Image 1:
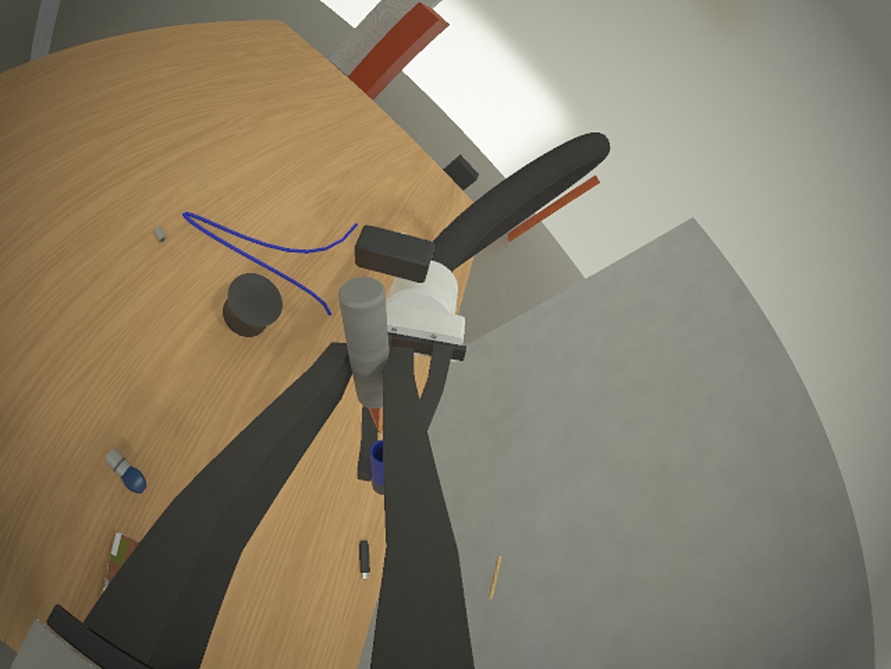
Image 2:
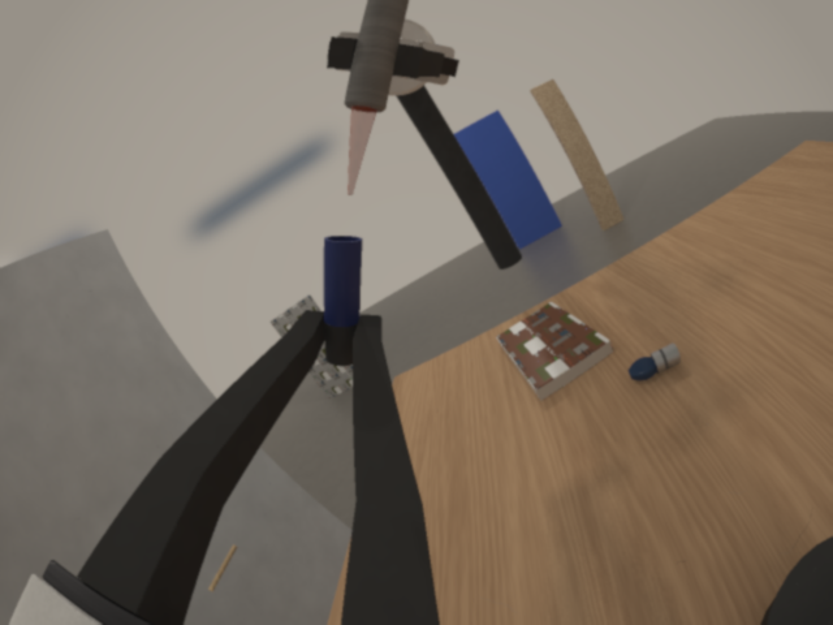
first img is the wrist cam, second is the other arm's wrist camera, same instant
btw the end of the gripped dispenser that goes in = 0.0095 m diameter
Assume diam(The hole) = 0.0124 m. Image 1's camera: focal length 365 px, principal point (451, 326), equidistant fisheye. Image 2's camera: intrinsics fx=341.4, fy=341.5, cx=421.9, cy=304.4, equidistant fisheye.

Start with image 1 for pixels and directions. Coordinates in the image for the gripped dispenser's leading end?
(380, 431)
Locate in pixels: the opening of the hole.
(383, 451)
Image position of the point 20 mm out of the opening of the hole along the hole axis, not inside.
(384, 435)
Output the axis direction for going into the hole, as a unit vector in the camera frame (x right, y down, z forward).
[-0.16, 0.70, 0.69]
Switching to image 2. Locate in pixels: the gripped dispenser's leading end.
(350, 195)
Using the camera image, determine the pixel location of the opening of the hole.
(343, 238)
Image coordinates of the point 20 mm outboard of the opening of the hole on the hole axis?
(345, 186)
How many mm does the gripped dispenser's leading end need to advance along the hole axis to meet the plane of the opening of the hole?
17.0 mm
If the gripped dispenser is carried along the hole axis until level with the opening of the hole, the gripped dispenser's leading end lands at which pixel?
(347, 240)
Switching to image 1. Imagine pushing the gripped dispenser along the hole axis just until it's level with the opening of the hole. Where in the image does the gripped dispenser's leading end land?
(380, 446)
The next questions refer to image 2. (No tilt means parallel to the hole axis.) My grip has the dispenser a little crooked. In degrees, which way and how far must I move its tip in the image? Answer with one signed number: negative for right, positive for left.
-5°
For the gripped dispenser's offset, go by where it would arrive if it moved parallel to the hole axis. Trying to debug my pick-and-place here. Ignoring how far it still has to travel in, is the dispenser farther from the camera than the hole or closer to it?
Closer
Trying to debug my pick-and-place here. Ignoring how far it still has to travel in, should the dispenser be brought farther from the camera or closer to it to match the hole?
Farther
